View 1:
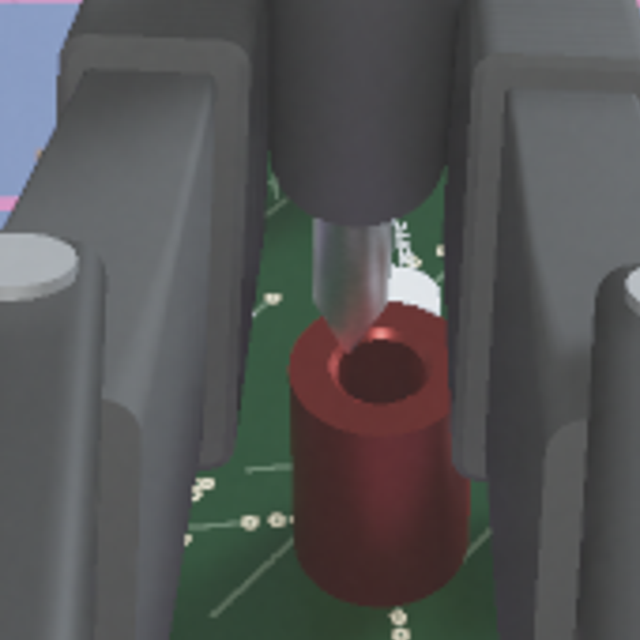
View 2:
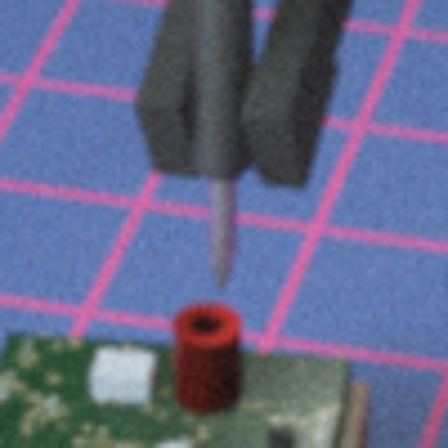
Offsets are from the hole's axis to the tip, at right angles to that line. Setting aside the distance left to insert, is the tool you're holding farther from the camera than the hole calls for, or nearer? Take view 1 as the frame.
Nearer
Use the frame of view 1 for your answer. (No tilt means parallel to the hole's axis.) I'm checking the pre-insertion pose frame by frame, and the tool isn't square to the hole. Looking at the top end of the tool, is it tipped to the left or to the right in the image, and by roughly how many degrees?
To the right, about 2°
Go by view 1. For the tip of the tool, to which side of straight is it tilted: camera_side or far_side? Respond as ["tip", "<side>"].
["tip", "far_side"]
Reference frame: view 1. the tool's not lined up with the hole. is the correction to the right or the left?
to the right
